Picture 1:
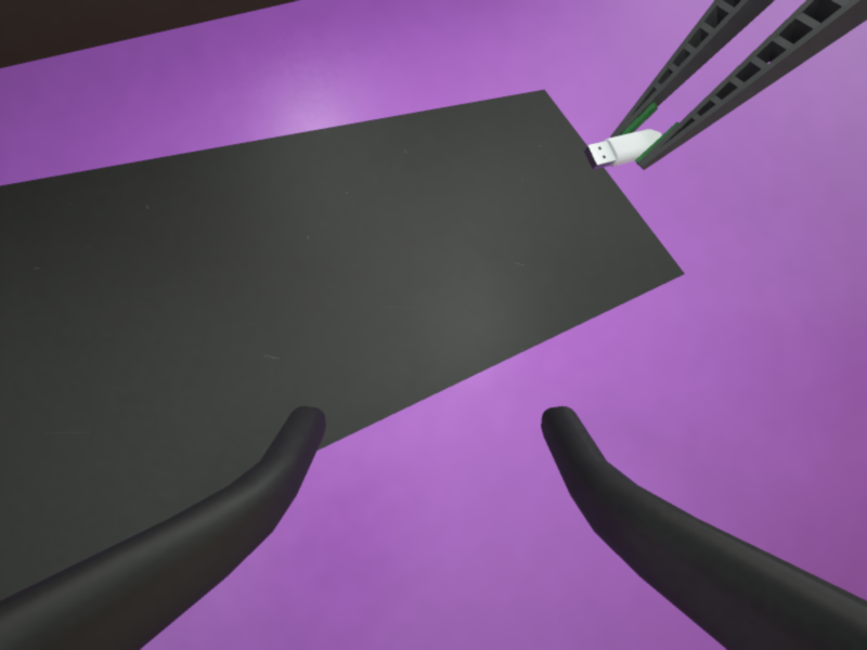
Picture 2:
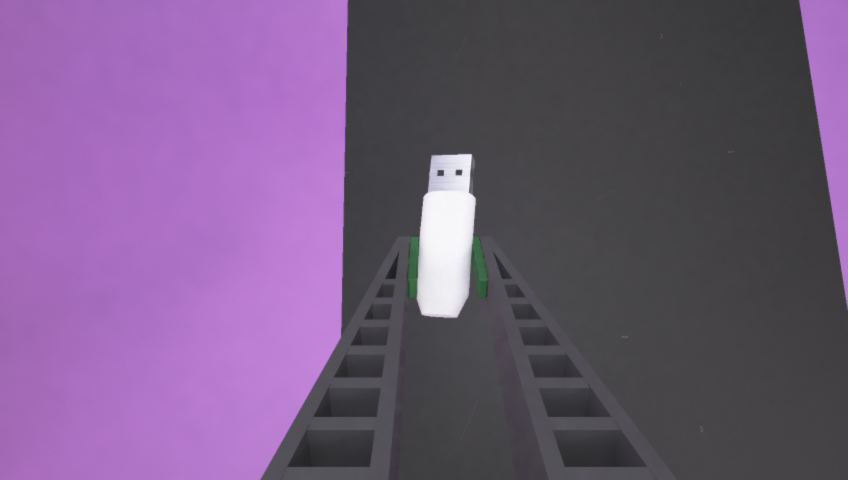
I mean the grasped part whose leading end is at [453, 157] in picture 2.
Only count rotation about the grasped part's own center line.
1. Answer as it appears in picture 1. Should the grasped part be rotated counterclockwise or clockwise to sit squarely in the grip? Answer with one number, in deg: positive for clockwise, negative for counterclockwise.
-15
